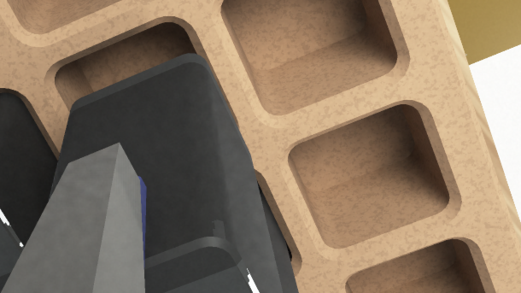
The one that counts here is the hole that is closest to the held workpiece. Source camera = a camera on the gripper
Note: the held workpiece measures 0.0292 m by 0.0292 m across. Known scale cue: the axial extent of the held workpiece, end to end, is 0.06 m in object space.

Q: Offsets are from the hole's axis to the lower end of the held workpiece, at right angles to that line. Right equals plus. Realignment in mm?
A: -4.1 mm
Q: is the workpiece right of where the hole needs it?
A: yes
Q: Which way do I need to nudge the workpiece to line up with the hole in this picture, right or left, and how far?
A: Left, 4.1 mm
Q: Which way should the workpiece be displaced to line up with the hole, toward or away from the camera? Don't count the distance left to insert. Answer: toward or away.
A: toward
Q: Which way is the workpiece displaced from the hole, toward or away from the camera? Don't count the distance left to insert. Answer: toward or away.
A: away
